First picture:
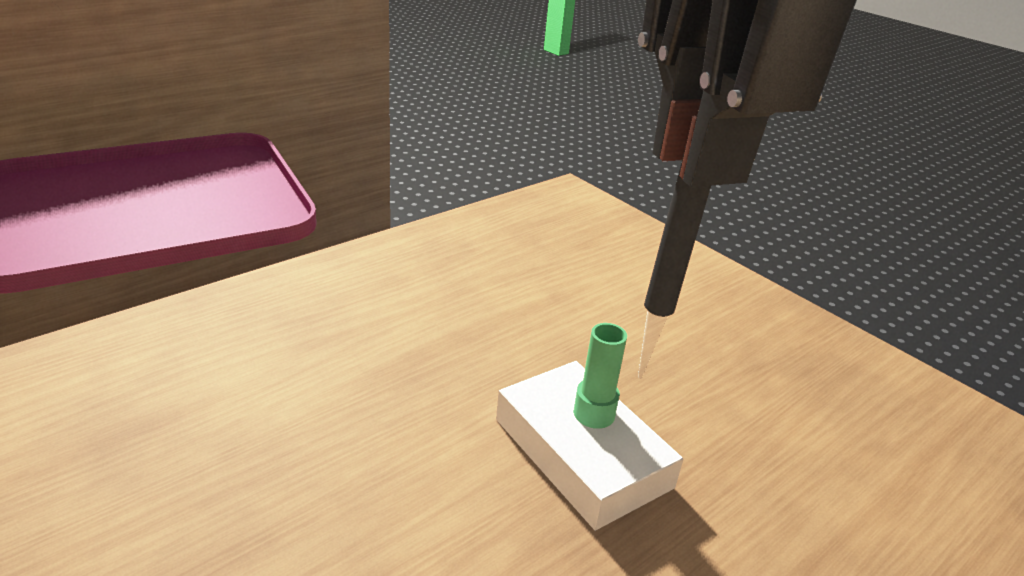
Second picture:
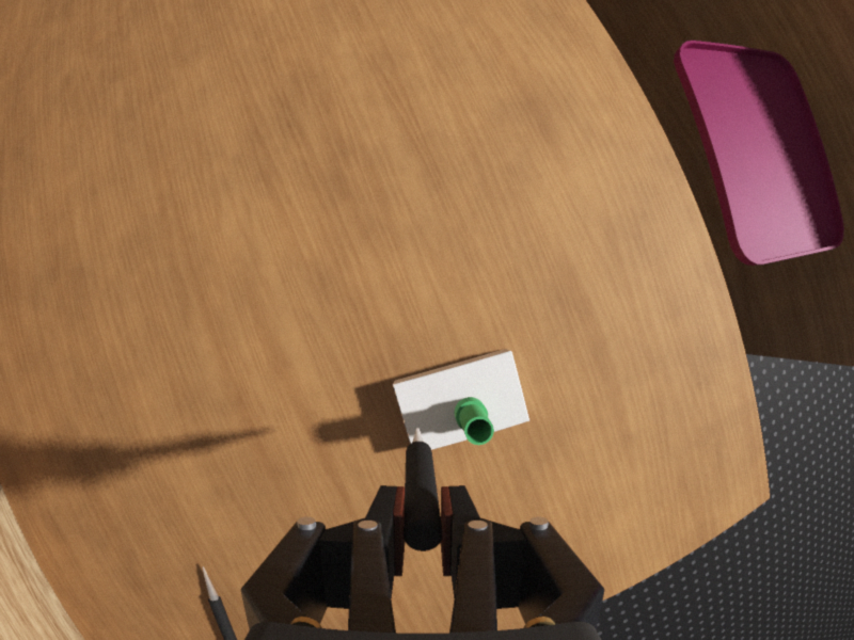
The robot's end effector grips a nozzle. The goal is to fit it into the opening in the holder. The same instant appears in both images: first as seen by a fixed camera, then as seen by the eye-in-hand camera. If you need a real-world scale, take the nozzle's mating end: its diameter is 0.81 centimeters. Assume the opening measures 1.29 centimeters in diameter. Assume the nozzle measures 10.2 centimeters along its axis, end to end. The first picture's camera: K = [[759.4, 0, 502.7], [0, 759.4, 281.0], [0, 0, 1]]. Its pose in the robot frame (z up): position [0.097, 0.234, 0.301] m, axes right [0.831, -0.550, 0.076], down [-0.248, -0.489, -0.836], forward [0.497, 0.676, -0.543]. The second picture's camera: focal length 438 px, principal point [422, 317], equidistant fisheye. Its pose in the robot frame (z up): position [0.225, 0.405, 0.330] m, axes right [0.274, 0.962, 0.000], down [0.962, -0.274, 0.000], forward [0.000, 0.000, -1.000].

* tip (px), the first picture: [639, 377]
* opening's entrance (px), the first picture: [609, 333]
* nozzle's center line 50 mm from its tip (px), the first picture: [670, 266]
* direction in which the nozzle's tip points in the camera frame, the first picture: [-0.13, 0.86, 0.50]
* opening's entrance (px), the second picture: [479, 431]
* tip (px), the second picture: [417, 429]
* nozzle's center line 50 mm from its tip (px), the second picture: [419, 468]
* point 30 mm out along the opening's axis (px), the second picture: [487, 447]
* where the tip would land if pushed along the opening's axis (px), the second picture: [417, 428]
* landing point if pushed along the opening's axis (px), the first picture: [638, 381]
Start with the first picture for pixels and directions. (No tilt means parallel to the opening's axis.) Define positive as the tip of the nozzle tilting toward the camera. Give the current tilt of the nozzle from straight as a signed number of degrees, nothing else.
3
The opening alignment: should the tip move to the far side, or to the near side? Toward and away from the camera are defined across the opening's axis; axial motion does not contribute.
far side
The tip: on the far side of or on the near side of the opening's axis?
near side
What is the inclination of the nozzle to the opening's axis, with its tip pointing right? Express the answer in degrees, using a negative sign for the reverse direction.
-2
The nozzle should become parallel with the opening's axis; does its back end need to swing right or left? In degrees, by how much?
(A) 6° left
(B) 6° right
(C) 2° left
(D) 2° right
C
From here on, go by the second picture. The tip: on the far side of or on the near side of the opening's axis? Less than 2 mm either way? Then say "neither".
near side
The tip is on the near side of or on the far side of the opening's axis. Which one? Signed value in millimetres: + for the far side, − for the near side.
-8.8
